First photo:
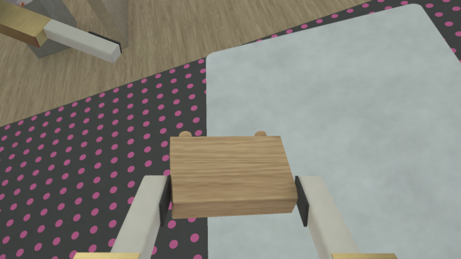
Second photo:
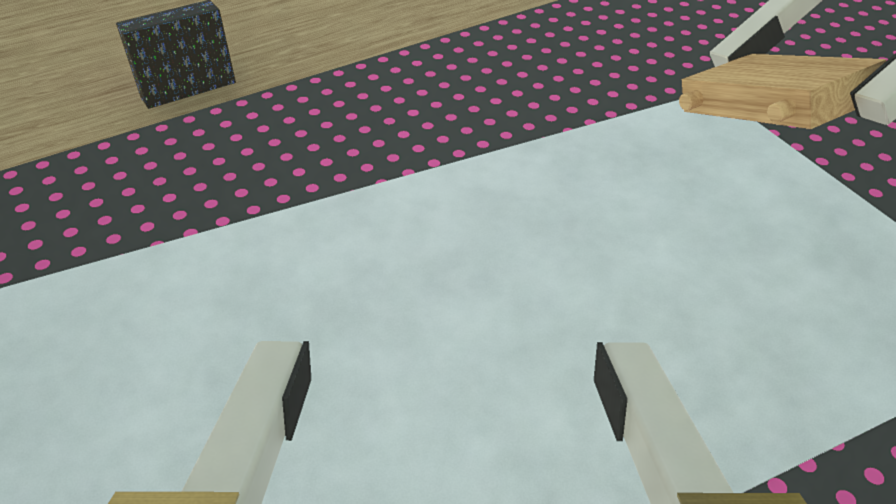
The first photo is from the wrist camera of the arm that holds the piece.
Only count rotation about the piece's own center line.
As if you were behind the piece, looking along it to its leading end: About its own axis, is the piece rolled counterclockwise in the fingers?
No
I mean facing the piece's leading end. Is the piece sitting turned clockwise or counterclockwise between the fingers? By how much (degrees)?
Counterclockwise, 8°
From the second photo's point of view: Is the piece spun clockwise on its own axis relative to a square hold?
No
